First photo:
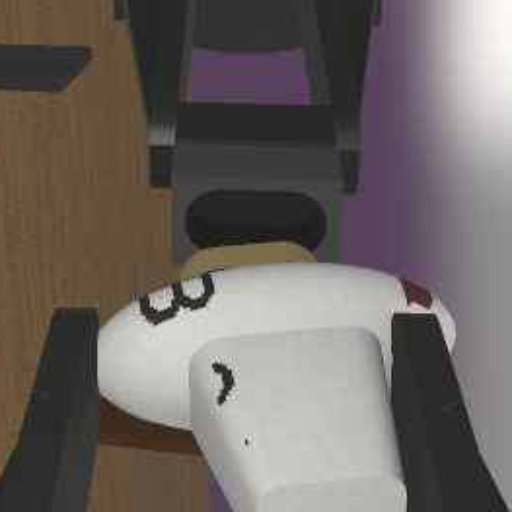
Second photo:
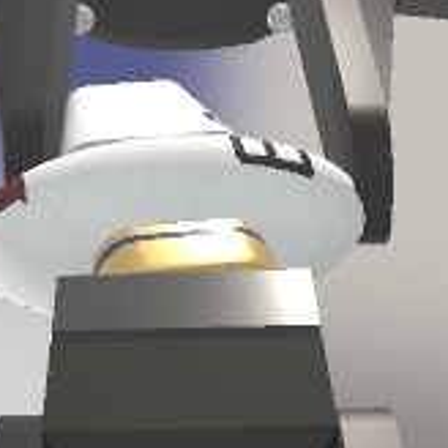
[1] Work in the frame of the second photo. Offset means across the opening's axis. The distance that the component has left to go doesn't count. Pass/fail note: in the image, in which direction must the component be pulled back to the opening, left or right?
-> Left
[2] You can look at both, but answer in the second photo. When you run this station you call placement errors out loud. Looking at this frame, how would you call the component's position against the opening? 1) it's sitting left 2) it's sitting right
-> 2
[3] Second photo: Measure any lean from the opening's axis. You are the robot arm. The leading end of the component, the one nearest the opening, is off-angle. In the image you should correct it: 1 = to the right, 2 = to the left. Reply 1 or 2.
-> 2
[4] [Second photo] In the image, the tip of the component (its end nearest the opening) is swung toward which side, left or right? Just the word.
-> right
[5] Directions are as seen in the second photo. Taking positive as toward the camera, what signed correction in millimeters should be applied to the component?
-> +1.9 mm
